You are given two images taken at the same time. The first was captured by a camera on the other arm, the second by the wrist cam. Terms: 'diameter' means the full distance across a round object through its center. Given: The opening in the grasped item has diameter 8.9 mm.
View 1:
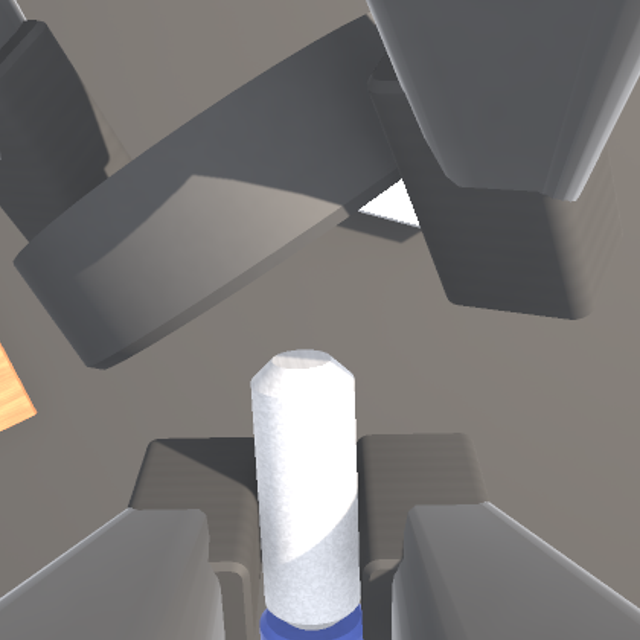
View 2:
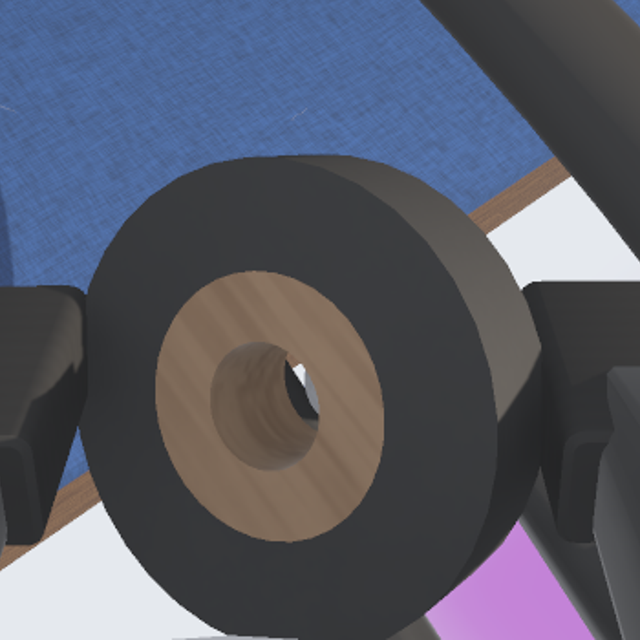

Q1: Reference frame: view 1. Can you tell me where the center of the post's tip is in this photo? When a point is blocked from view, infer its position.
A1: x=301, y=359
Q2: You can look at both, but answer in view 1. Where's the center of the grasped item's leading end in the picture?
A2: x=278, y=249
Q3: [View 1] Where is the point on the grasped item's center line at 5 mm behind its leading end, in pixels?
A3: x=242, y=194
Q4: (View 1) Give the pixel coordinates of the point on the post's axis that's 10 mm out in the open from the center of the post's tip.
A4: x=295, y=234
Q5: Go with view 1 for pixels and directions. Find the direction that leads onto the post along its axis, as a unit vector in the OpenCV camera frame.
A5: [0.04, 0.94, 0.33]
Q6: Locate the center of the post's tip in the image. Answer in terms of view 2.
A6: x=353, y=379
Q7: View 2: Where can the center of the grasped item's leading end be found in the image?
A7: x=334, y=379
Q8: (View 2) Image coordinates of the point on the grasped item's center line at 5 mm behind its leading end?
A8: x=299, y=392
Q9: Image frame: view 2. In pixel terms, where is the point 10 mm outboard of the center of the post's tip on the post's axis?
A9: x=355, y=378
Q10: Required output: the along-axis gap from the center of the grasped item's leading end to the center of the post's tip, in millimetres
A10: 9 mm
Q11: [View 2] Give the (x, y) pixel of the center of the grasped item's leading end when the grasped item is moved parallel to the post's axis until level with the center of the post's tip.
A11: x=334, y=380
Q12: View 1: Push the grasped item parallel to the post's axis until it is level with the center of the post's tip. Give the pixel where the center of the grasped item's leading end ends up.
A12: x=284, y=356
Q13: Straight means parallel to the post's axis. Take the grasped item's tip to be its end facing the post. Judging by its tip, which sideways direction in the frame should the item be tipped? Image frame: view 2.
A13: Left
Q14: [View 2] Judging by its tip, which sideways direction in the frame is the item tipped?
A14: Right
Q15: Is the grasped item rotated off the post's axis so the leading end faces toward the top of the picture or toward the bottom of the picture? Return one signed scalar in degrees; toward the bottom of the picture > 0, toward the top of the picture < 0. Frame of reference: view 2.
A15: -11
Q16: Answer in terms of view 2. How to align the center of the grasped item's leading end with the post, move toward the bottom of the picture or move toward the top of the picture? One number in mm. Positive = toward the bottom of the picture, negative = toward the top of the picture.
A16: 0
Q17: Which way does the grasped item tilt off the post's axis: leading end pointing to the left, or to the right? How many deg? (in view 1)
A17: Right, 31°
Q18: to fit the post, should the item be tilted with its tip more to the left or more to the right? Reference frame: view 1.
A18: left
